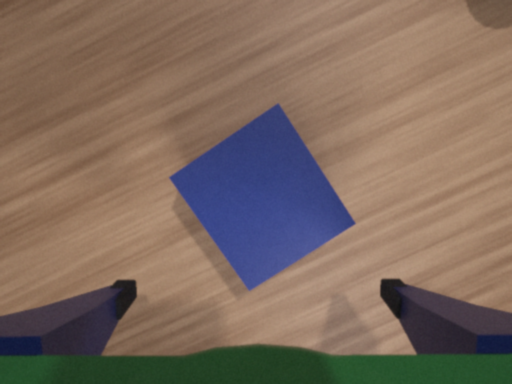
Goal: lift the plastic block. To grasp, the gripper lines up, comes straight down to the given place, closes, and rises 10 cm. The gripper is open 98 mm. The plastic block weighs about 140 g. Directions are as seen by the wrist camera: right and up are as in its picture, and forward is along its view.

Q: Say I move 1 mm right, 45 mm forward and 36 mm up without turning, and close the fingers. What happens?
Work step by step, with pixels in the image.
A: Open fingertips: (164, 198) and (353, 197)
Their height above the table: 10 mm
Way in: clear.
The fingers overlap it by 35 mm from their tips.
Width at the pads: 70 mm
Once gripped, the pads press on it about 10° from head-on.
Weight: about 140 g
Center of mass: (262, 192), 8 mm horizontally from the middle of where it's gripped
The pads can hold that.
Answer: It's held firmly, and lifts cleanly.

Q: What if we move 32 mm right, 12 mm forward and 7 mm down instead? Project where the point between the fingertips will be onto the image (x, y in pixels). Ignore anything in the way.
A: (332, 297)

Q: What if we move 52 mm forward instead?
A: (257, 264)

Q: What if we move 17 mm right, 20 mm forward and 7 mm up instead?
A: (296, 262)

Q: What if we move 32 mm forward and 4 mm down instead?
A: (257, 279)
